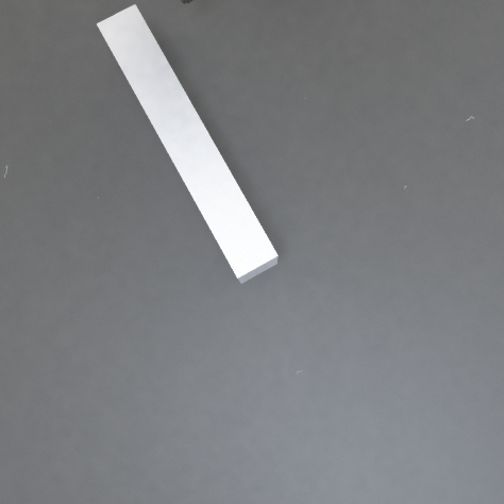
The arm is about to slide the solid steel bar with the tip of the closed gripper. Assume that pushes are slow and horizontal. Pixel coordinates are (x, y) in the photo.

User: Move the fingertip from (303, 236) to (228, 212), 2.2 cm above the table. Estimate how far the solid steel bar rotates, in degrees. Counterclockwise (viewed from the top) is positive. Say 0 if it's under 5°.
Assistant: -11

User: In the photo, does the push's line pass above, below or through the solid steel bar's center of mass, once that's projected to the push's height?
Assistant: Below it

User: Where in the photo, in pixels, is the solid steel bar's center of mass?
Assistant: (189, 147)
